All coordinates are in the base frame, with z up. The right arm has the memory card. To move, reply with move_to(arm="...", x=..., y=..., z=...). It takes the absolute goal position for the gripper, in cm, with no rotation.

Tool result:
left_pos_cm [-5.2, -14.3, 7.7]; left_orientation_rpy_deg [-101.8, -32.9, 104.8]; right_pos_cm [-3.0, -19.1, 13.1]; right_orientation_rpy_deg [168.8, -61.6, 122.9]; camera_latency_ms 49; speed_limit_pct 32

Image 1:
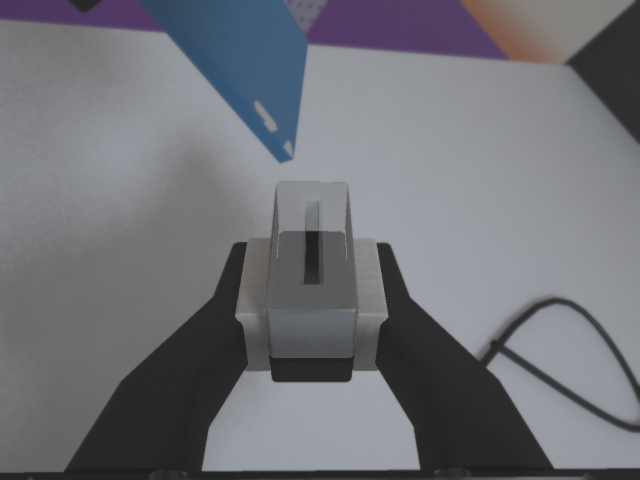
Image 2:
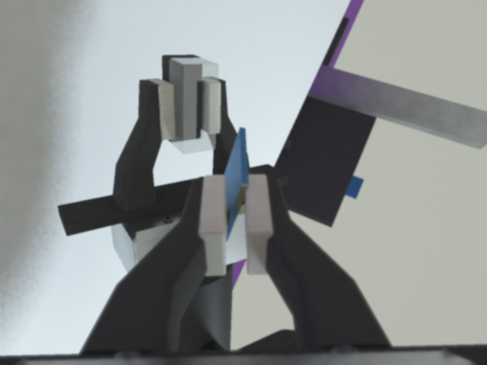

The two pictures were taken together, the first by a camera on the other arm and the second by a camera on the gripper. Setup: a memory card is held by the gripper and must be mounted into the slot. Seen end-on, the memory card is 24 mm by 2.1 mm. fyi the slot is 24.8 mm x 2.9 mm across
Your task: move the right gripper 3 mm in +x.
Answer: move_to(arm="right", x=-2.7, y=-19.1, z=13.1)
